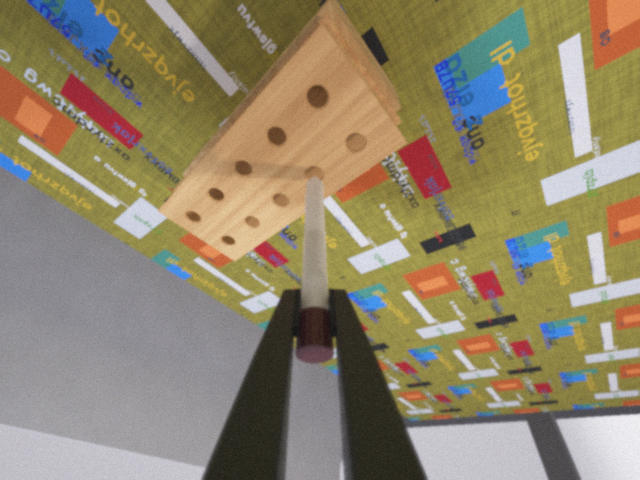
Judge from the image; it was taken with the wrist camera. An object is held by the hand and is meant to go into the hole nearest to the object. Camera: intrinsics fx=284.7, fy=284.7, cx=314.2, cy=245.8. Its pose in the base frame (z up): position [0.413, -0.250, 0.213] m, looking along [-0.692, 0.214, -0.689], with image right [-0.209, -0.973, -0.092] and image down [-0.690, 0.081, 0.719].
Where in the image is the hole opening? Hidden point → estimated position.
(314, 174)
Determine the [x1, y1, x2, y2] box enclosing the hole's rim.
[305, 167, 323, 182]
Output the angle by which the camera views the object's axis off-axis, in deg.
29
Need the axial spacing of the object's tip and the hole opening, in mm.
4
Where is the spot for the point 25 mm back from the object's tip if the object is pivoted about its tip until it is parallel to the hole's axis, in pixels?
(309, 207)
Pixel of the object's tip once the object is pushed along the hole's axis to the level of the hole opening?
(315, 174)
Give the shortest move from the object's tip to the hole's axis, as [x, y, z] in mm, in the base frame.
[-0.4, 0.7, 0.0]
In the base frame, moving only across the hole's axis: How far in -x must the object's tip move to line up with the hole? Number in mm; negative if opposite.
0
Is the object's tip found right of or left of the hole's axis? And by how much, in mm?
1 mm right
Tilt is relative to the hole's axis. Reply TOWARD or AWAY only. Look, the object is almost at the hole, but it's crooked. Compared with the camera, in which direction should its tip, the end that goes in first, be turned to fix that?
TOWARD
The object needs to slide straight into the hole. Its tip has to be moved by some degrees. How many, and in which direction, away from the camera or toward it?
4 degrees, toward the camera.
